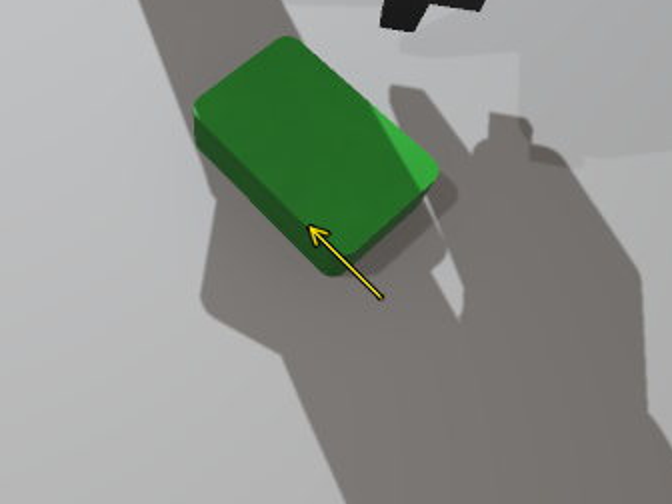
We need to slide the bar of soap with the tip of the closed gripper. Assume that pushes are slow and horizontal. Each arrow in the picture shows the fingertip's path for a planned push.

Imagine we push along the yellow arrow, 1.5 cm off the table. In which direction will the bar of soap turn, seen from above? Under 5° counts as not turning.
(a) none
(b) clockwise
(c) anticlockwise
b
